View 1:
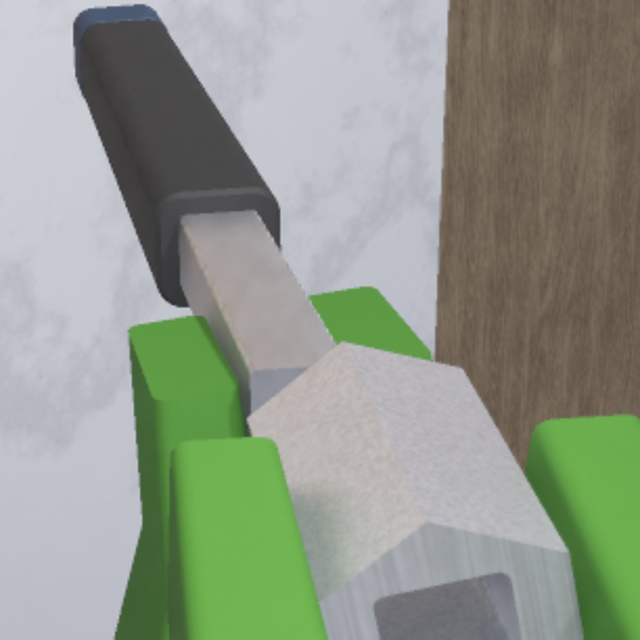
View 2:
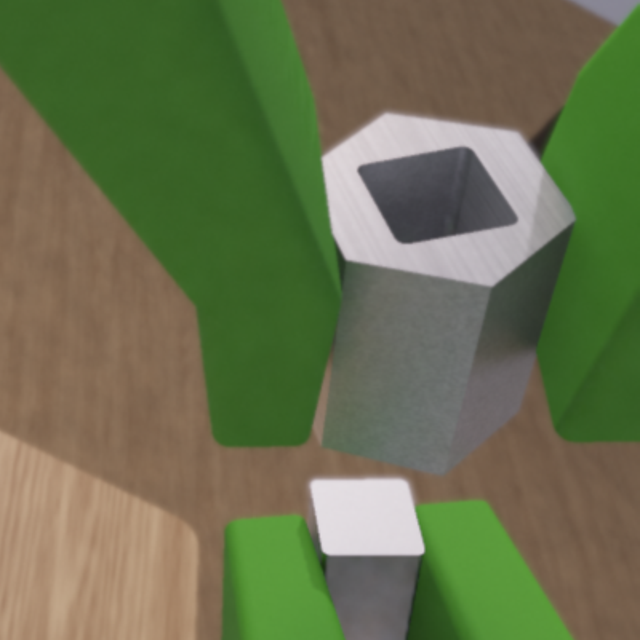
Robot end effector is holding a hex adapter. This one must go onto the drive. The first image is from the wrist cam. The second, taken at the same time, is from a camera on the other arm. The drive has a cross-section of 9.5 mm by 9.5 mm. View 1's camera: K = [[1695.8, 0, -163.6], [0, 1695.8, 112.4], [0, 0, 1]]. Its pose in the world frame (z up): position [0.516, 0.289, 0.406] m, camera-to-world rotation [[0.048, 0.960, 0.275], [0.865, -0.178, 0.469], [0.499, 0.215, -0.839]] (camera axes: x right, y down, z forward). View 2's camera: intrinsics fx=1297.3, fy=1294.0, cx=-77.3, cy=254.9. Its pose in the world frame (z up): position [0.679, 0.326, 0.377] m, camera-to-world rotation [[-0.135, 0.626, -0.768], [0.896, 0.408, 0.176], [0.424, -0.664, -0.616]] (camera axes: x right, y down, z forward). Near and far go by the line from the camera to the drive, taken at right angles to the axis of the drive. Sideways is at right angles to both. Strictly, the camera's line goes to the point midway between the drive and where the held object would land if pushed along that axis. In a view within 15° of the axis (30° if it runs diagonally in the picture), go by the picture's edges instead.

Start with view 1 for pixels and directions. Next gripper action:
Tilt the hex adapter's back end 3° right and 6° to the near side, pivoting on its leading end. Twist it 12° clockwise, as seen from its back end. Shift the hex adapter 3.7 mm left and 2.6 mm to the far side. Then push it straight on.
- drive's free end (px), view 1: (301, 412)
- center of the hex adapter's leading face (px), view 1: (363, 442)
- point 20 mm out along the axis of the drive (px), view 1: (354, 518)
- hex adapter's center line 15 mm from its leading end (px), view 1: (412, 550)
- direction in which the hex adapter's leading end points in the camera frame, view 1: [0.03, -0.39, 0.92]
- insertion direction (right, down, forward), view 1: [0.04, -0.28, 0.96]
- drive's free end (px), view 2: (365, 516)
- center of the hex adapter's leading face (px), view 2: (397, 387)
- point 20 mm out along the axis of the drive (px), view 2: (386, 370)
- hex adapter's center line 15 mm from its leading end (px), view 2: (418, 279)
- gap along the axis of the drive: 14.0 mm
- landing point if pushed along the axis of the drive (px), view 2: (382, 486)
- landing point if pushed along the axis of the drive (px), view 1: (325, 373)
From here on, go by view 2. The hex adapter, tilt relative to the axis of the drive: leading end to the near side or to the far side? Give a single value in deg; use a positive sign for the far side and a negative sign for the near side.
7
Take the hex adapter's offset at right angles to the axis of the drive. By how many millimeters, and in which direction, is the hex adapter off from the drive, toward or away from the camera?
4.4 mm away from the camera
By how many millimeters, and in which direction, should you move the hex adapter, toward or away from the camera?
4.4 mm toward the camera
